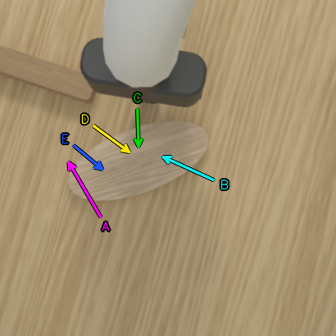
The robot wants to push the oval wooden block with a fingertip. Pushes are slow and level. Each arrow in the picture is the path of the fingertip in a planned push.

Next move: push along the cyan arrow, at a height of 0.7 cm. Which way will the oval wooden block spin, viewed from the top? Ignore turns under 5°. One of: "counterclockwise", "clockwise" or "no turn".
counterclockwise
